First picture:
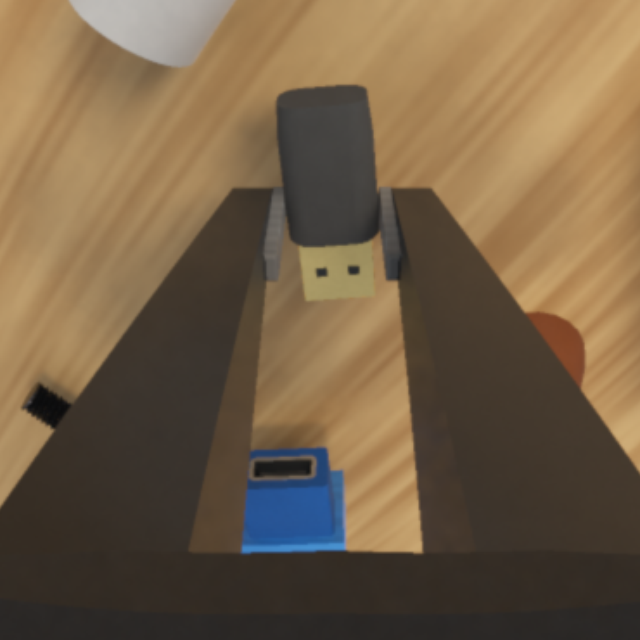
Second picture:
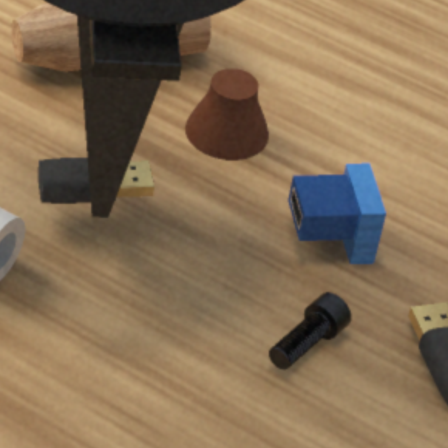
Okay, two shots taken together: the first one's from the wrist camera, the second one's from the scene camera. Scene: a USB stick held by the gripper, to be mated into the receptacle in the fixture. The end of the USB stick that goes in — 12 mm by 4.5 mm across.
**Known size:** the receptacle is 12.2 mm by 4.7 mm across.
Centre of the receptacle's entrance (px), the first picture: [282, 468]
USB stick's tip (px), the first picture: [340, 292]
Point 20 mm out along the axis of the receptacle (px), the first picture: [269, 398]
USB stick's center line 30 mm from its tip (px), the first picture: [324, 128]
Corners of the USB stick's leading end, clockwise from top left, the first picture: [305, 287], [374, 282], [375, 297], [305, 302]
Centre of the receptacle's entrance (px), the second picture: [296, 208]
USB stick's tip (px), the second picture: [151, 178]
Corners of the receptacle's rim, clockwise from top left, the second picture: [293, 189], [301, 216], [299, 227], [291, 200]
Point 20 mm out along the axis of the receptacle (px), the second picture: [233, 210]
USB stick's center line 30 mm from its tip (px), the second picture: [56, 181]
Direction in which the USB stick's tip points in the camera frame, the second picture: [0.99, -0.03, 0.13]
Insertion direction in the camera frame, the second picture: [0.99, -0.03, 0.13]
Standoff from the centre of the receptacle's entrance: 43.6 mm
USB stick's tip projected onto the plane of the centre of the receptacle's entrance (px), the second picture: [286, 174]
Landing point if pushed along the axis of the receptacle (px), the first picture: [356, 464]
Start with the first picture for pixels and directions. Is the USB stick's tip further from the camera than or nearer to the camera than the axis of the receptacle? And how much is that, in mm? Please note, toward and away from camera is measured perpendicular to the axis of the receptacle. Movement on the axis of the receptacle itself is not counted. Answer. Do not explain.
Nearer, 1.9 mm
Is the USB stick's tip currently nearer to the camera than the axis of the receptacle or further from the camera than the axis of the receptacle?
Nearer
